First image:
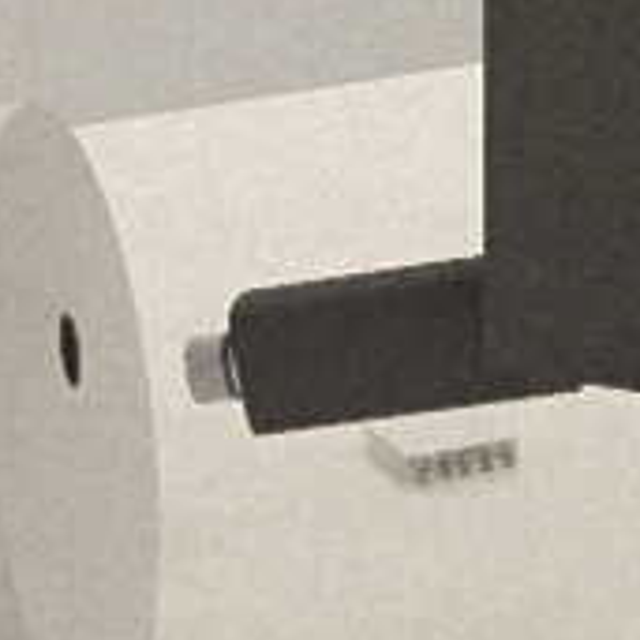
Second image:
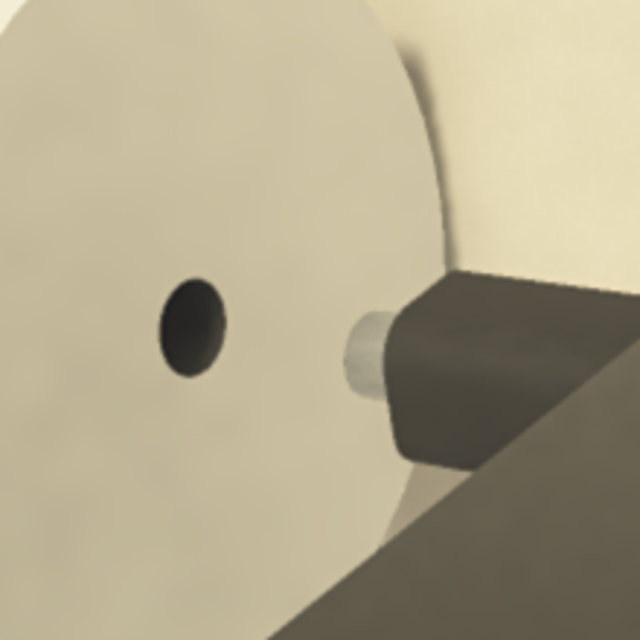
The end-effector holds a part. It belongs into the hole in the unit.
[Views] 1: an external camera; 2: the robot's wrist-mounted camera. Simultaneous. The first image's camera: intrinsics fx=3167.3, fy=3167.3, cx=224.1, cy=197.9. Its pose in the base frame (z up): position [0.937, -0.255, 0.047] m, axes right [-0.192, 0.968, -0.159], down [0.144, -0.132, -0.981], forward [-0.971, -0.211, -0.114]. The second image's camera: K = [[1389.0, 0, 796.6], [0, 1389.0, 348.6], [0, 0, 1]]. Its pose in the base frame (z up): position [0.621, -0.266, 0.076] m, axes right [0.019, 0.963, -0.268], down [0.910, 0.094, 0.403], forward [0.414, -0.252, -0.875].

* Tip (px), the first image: (194, 371)
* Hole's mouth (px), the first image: (70, 350)
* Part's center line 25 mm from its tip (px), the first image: (463, 332)
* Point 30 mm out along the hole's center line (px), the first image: (390, 309)
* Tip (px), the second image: (368, 353)
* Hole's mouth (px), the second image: (193, 327)
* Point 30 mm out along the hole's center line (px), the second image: (589, 369)
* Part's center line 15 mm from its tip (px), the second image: (562, 384)
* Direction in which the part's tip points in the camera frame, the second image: [-0.96, -0.14, 0.26]
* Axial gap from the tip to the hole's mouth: 11.7 mm
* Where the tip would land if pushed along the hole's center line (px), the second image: (226, 338)
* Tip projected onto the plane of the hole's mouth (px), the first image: (70, 386)
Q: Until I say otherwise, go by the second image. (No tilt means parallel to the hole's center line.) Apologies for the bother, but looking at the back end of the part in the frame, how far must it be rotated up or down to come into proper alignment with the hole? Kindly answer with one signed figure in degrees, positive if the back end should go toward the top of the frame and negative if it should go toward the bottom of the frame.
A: +2°
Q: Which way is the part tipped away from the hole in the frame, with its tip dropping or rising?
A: rising
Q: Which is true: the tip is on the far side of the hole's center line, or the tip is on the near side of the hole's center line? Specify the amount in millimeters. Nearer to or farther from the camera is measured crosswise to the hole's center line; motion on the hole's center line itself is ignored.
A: Far side, 3.6 mm
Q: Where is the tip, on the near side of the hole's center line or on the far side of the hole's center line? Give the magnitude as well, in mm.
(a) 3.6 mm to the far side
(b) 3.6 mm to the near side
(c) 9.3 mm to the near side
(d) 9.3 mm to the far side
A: a
